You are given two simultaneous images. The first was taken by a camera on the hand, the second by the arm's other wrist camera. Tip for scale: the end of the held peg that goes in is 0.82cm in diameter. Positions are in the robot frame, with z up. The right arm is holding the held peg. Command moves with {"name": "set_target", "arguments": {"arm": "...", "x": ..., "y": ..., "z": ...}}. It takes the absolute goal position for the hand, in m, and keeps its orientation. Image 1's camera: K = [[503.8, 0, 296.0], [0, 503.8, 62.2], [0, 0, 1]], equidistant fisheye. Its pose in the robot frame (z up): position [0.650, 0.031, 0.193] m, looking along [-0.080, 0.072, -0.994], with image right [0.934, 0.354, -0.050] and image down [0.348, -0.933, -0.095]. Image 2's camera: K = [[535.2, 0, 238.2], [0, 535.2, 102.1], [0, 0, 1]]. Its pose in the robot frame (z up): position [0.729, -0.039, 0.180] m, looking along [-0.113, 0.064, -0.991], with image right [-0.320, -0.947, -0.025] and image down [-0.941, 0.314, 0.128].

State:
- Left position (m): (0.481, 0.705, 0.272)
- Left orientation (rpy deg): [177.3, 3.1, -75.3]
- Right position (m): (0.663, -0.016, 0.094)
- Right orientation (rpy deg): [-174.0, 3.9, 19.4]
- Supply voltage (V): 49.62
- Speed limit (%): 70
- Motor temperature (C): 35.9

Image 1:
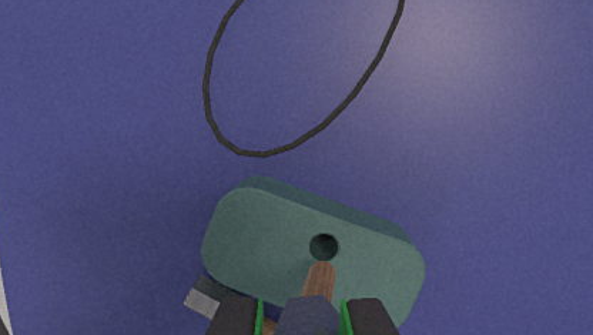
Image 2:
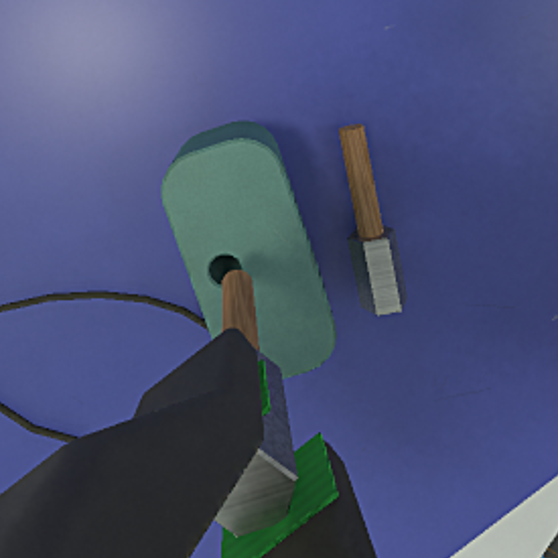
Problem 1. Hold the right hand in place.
{"name": "set_target", "arguments": {"arm": "right", "x": 0.663, "y": -0.016, "z": 0.094}}

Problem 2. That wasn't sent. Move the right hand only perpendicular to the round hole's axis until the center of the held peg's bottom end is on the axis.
{"name": "set_target", "arguments": {"arm": "right", "x": 0.662, "y": -0.012, "z": 0.094}}

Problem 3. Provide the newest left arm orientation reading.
[177.3, 3.1, -75.3]
